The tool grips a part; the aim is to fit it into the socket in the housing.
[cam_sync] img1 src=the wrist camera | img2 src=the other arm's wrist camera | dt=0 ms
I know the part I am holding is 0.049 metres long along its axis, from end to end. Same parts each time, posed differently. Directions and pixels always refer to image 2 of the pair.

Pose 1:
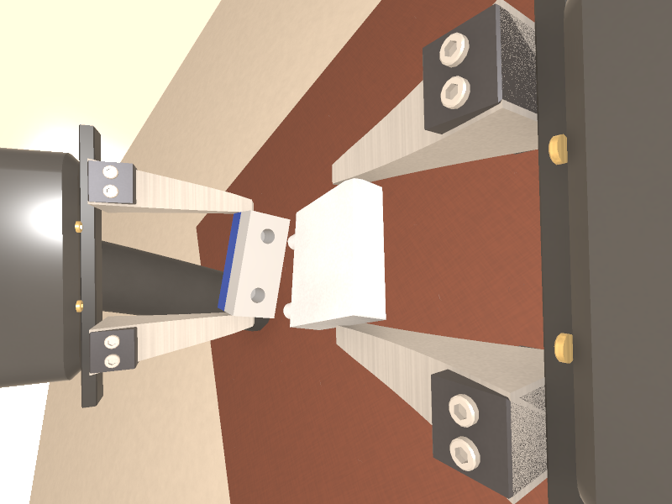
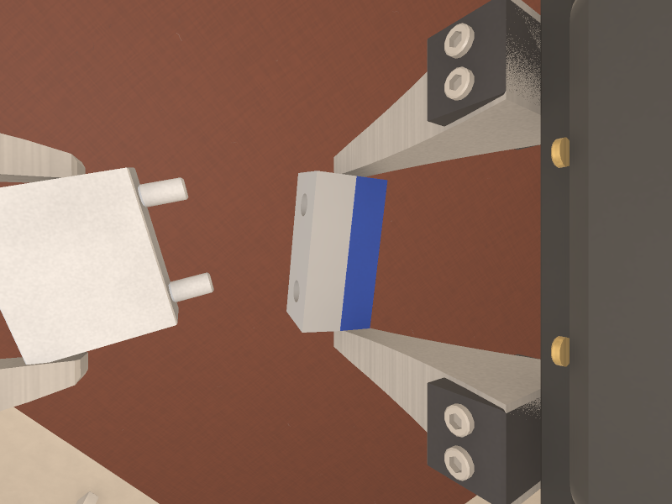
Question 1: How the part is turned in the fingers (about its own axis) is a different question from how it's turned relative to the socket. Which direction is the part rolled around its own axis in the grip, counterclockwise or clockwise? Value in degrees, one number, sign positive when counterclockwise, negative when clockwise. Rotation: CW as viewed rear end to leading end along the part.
-13
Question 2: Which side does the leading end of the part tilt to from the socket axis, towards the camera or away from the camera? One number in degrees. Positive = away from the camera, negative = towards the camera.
-2
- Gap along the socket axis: 32 mm

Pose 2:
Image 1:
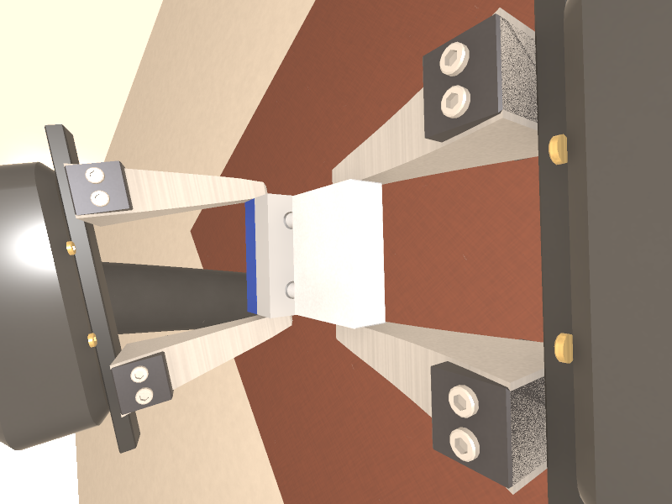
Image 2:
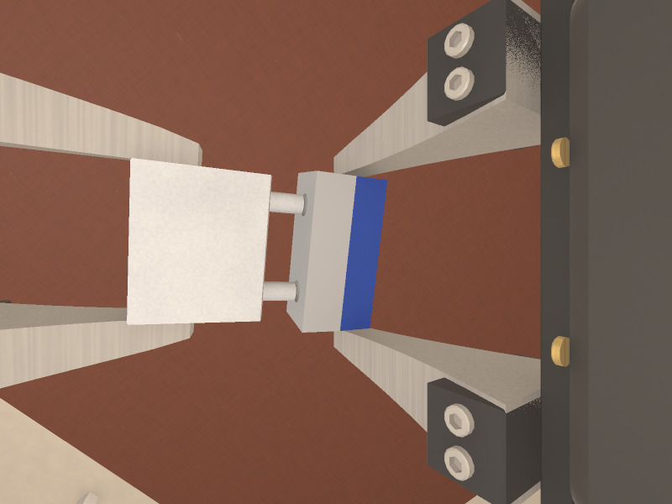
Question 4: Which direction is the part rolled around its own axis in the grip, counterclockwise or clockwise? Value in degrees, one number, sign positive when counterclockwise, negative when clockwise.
0
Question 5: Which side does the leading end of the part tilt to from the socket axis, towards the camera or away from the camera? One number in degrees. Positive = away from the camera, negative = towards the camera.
0
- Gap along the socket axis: 0 mm
